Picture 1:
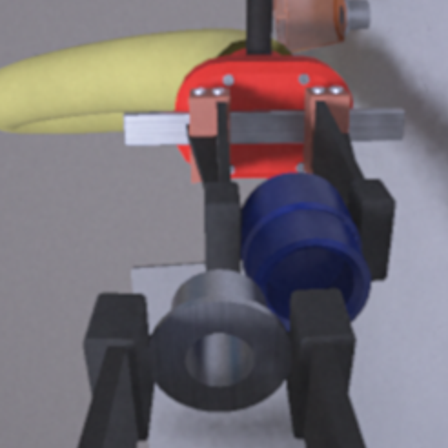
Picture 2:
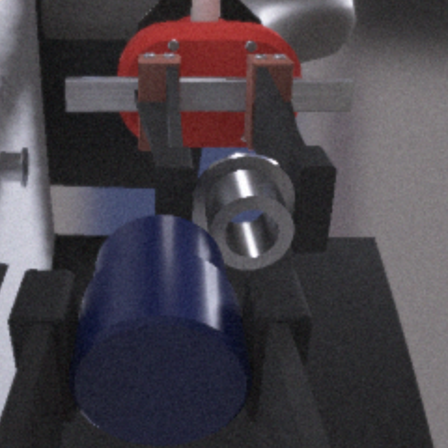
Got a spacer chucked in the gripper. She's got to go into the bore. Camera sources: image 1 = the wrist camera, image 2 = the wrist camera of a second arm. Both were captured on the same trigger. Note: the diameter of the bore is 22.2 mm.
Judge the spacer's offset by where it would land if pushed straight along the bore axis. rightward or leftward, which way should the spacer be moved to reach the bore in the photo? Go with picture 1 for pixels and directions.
rightward
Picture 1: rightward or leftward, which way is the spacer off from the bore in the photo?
leftward
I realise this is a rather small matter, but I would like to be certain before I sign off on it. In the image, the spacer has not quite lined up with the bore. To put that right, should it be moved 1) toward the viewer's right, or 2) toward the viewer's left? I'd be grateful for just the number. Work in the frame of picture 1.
1
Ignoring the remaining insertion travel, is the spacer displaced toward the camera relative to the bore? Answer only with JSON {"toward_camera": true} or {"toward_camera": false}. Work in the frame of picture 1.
{"toward_camera": true}
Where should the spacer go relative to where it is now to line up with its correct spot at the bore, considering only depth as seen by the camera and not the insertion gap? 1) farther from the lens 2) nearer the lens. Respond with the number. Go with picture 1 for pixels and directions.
1
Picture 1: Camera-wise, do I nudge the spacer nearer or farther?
farther
